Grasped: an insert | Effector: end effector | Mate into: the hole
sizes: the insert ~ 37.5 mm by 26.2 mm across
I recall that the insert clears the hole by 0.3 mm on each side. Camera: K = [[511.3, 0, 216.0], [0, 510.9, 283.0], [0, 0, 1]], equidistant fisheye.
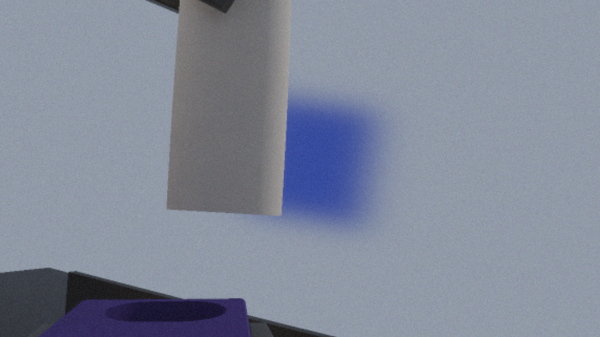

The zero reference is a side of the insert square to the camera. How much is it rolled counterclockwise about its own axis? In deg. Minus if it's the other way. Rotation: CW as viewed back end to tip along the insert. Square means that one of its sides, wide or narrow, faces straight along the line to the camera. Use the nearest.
-1
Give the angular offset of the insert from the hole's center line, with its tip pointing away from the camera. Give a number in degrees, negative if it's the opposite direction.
-2
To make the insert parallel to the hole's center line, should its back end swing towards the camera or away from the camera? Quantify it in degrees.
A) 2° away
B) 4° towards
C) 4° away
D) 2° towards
D
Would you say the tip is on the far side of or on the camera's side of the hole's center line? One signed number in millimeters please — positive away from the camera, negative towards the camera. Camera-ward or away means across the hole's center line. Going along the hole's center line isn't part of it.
13
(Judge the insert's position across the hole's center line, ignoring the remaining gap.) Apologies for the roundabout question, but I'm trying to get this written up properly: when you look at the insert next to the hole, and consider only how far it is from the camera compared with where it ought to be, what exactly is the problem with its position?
It's too far from the camera
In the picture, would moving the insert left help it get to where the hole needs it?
Yes
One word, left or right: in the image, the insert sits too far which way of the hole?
right
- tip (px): x=223, y=212
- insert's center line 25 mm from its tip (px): x=228, y=136
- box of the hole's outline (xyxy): [104, 301, 226, 321]
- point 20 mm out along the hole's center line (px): x=162, y=246
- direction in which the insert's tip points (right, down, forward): [-0.06, 0.99, 0.15]
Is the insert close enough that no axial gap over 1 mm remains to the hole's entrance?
no
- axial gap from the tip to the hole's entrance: 29 mm
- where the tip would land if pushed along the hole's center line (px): x=225, y=300
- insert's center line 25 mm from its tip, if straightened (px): x=222, y=135
